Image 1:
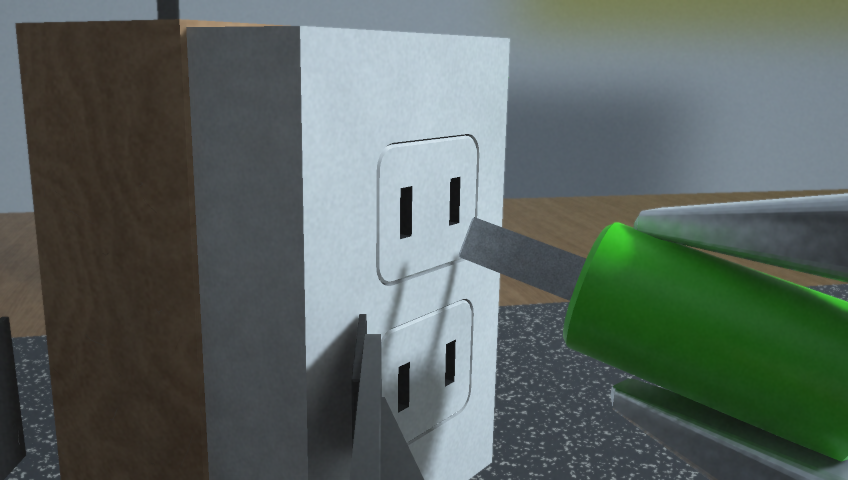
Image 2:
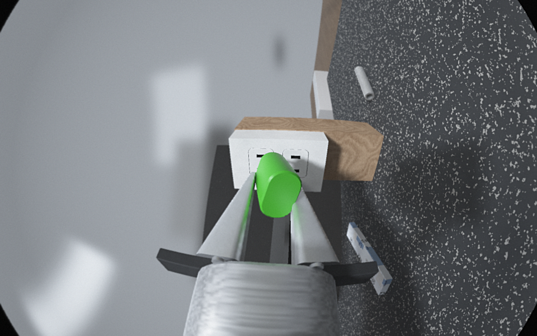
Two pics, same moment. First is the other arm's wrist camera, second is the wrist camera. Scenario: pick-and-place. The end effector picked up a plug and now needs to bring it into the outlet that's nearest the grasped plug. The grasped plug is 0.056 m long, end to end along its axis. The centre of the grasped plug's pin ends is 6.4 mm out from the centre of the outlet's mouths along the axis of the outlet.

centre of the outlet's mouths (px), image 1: (431,206)
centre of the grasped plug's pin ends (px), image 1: (479,240)
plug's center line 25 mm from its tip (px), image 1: (634,300)
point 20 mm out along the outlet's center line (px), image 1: (546,224)
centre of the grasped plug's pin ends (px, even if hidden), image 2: (266,162)
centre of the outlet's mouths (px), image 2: (261,163)
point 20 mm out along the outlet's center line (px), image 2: (258,175)
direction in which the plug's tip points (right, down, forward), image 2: [-0.14, -0.33, 0.93]
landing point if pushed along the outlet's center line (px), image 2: (267,159)
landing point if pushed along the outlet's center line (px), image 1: (445,234)
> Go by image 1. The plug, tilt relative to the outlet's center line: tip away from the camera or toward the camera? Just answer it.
toward
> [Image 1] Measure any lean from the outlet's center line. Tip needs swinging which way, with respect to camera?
Away from the camera.
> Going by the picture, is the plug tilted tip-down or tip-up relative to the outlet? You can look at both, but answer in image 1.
tip-up
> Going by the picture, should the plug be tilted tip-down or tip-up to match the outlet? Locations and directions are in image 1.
tip-down
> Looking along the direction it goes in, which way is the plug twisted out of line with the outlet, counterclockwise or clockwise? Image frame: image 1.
It's twisted 19° clockwise out of line.
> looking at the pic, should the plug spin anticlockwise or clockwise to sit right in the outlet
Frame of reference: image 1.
anticlockwise
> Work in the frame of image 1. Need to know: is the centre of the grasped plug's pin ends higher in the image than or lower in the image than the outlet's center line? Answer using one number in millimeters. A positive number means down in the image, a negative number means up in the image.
4.0
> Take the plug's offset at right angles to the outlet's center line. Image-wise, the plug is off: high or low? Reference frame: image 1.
Low
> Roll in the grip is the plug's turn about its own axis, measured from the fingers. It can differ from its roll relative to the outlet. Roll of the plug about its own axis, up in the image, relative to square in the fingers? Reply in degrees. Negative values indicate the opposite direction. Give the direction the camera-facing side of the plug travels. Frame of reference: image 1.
16
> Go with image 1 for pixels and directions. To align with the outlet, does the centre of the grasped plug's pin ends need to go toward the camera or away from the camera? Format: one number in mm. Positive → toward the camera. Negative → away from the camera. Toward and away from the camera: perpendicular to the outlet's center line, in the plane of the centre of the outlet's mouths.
5.0
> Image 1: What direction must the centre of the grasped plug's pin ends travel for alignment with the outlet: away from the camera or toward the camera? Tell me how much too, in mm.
toward, 5.0 mm
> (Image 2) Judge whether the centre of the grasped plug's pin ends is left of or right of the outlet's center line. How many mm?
right, 4.1 mm
